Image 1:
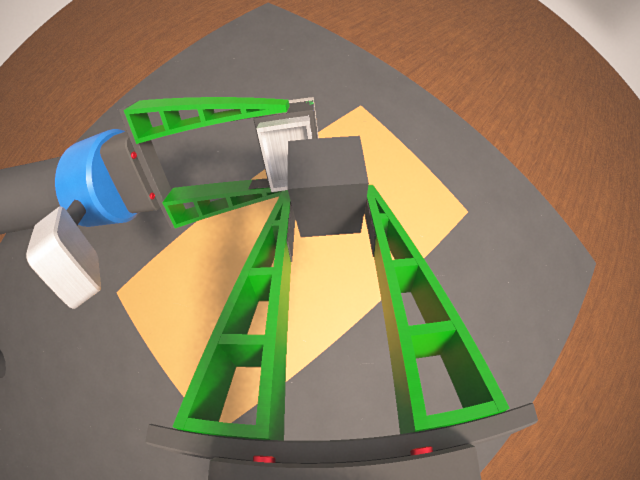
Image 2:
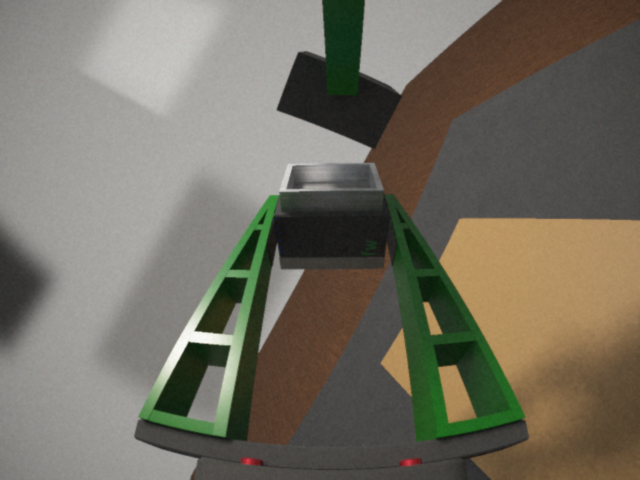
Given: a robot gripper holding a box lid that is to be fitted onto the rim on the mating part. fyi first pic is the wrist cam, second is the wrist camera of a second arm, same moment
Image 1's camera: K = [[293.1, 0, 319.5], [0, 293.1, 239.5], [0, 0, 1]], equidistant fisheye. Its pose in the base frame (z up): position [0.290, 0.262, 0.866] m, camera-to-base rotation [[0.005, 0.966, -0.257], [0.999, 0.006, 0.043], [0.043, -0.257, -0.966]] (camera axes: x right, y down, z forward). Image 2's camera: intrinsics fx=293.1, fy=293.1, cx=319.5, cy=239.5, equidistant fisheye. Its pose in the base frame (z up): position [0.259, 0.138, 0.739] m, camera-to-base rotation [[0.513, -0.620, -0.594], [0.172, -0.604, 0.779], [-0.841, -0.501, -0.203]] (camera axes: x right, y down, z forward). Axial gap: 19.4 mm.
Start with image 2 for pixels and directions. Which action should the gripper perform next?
Swing the box lid's tail end 23 deg left, pivoting on its leading end. Roll it 2 deg counterclockwise, as seen from its tail end. Shift the box lid 1 mm right and 20 mm towards the camera. Then guide it straight on.
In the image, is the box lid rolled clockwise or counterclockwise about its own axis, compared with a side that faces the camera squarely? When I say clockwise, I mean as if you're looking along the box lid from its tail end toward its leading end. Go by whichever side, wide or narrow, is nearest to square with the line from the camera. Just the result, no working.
counterclockwise
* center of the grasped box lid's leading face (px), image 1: (325, 168)
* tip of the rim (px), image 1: (288, 158)
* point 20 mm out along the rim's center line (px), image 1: (286, 175)
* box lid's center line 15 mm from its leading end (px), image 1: (328, 193)
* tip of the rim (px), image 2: (331, 175)
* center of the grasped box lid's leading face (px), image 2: (327, 120)
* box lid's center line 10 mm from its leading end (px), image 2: (336, 101)
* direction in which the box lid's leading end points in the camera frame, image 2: [-0.37, 0.72, 0.59]
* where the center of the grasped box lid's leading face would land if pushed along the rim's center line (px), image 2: (328, 158)
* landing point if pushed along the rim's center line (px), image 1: (324, 152)
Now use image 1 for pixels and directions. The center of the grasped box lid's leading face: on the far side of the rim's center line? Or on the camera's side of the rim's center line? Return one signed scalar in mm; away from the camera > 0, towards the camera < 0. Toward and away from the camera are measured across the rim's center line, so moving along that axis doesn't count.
-4
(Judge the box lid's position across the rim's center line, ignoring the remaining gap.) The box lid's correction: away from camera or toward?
Away from the camera.
